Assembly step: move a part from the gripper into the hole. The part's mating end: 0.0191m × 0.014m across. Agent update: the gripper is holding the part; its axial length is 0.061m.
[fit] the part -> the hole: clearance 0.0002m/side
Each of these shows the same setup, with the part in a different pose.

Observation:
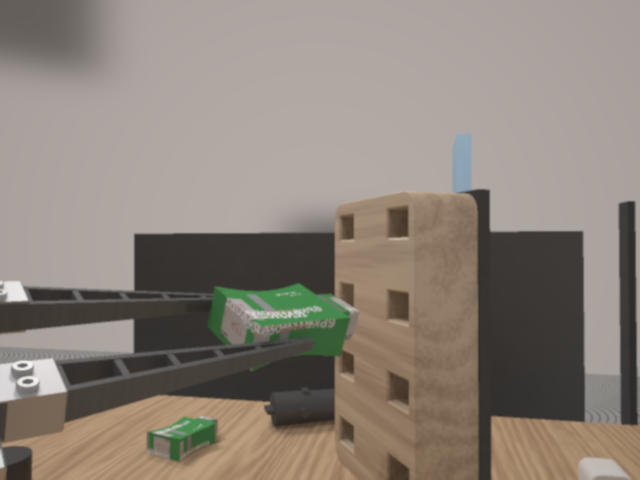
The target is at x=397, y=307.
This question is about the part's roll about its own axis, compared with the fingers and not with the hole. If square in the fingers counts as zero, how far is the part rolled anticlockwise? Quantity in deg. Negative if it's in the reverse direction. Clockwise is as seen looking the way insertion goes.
0.0
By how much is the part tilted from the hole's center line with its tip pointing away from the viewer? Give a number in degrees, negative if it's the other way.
18.3
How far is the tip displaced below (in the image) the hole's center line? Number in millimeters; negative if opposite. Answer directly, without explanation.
2.9
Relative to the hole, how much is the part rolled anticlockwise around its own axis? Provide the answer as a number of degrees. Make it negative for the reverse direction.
-18.9
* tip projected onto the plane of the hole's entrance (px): x=397, y=313
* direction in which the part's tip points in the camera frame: [0.77, 0.03, 0.63]

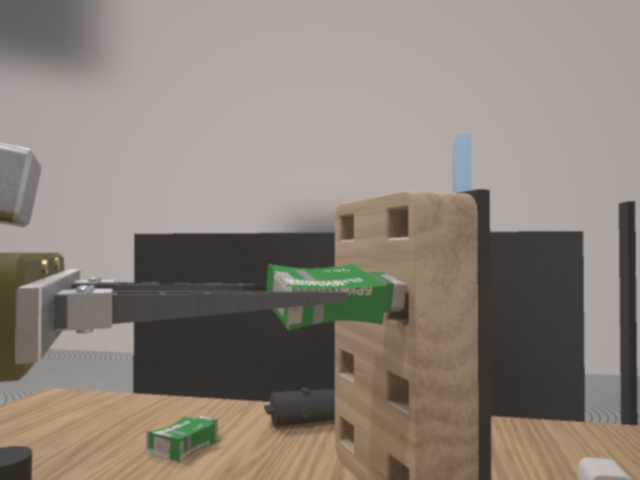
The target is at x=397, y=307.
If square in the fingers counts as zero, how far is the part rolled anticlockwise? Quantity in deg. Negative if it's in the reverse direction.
-13.5
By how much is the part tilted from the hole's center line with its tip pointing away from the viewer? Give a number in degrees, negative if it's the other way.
0.0
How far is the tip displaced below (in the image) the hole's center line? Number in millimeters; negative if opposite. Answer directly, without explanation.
-7.7
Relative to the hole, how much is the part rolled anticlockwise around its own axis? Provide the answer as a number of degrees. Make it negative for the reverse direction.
-13.5
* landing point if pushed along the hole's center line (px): x=397, y=291
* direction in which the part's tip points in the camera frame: [0.93, 0.01, 0.36]

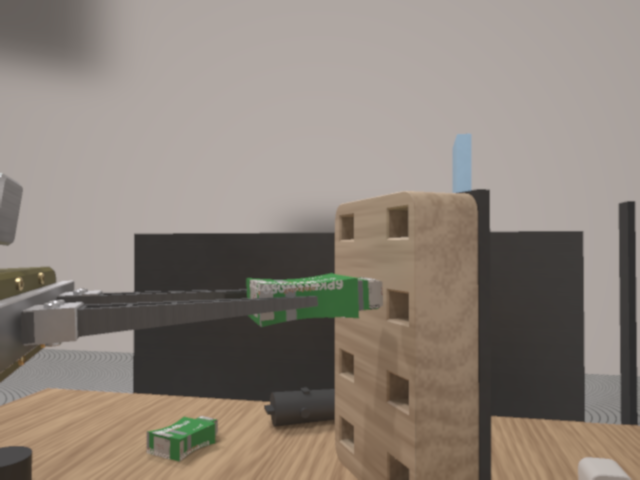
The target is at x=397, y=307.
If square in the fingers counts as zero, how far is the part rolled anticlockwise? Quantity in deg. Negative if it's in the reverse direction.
0.0
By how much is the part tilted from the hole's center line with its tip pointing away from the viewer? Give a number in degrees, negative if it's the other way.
-4.8
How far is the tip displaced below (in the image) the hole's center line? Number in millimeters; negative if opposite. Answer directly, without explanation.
-7.6
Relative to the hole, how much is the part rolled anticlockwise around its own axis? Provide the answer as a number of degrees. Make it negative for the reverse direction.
0.0
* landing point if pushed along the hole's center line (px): x=393, y=291
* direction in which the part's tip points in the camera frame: [0.96, -0.04, 0.28]

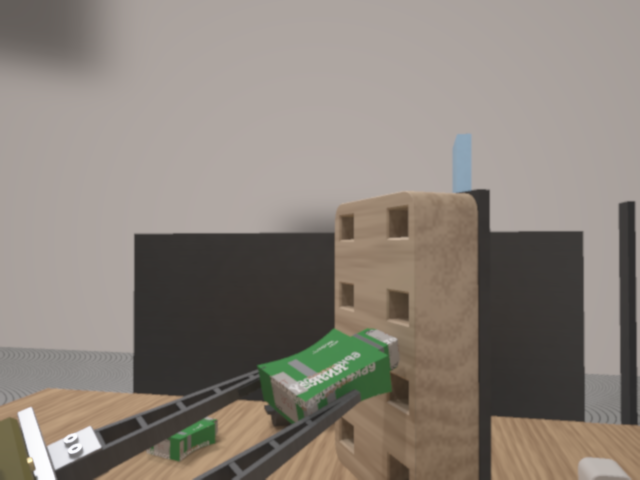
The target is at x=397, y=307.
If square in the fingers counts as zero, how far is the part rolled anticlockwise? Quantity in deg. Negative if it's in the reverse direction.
0.0
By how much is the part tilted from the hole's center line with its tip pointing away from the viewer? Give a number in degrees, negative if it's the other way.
9.4
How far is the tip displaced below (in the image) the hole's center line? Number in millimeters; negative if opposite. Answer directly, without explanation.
17.5
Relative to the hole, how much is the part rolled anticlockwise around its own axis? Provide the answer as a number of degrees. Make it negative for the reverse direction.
-13.1
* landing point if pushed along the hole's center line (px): x=397, y=343
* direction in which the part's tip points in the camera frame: [0.80, -0.28, 0.53]

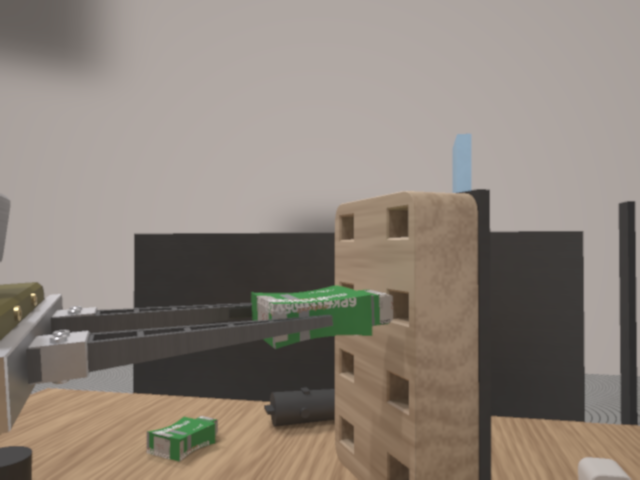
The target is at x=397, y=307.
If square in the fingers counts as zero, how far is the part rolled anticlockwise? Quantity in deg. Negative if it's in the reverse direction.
0.0
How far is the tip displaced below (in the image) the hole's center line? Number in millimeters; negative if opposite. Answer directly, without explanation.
-1.0
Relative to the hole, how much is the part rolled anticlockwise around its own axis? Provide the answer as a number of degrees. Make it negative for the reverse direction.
-2.4
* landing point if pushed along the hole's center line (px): x=398, y=304
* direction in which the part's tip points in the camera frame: [0.93, -0.05, 0.36]

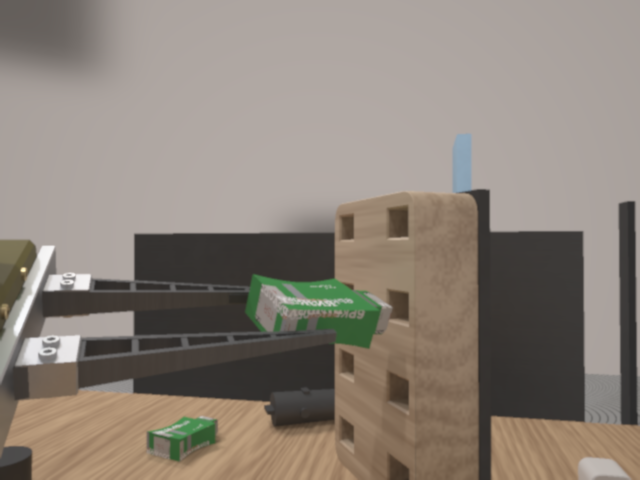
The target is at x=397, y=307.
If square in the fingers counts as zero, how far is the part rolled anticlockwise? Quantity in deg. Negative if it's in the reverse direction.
0.5
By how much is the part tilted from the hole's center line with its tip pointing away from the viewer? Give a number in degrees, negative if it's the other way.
10.5
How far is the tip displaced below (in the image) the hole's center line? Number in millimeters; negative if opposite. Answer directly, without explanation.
2.0
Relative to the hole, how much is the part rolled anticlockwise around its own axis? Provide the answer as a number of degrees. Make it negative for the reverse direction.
-18.0
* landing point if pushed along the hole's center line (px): x=398, y=311
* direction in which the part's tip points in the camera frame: [0.85, 0.08, 0.51]

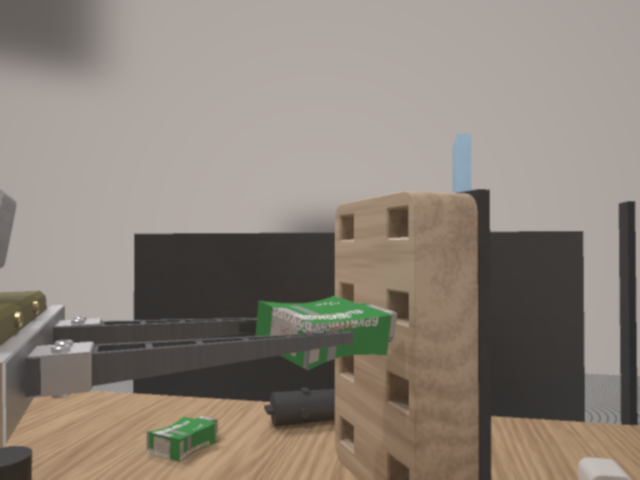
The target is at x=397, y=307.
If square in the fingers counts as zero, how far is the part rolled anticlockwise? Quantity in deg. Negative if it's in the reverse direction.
-8.2
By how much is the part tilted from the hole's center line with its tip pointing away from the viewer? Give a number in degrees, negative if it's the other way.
18.5
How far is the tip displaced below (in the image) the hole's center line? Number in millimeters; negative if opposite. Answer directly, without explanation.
6.5
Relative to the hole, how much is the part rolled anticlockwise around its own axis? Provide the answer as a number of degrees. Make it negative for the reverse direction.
-8.3
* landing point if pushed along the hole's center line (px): x=397, y=320
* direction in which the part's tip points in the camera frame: [0.77, 0.02, 0.64]

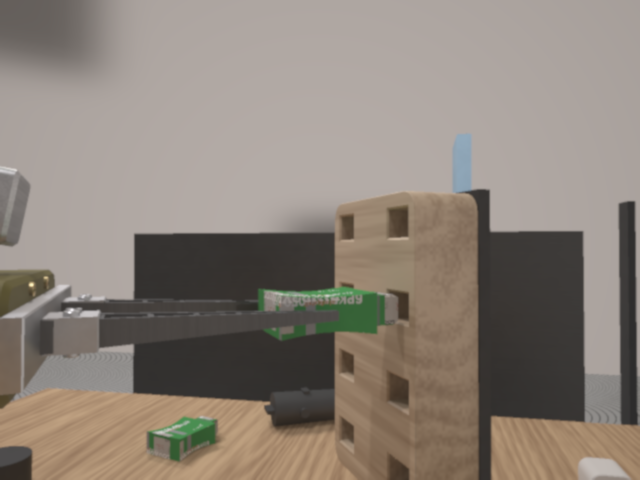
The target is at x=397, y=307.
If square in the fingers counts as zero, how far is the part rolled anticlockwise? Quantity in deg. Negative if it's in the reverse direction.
0.0
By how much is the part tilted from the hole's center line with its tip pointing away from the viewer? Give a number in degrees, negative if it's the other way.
0.0
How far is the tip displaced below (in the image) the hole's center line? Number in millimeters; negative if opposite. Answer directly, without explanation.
0.0
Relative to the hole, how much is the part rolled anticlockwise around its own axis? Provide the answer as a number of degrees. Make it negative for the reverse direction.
0.0
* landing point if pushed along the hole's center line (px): x=397, y=307
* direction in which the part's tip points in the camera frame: [0.93, 0.01, 0.36]
